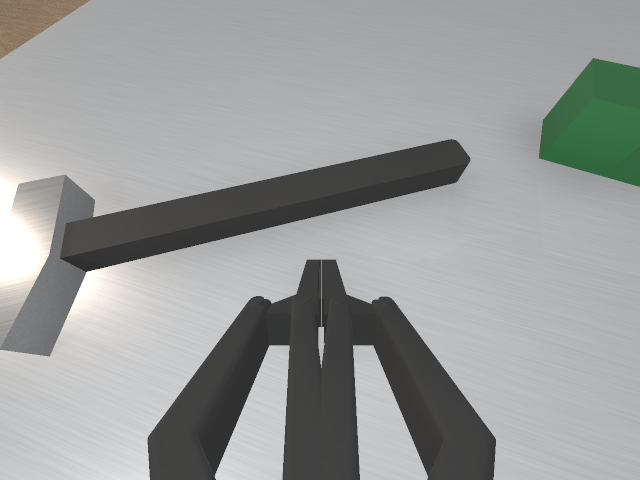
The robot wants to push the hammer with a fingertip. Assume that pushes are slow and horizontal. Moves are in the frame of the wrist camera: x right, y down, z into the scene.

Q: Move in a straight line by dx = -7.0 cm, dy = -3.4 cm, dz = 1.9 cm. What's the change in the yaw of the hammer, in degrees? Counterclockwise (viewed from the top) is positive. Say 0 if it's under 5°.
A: 14
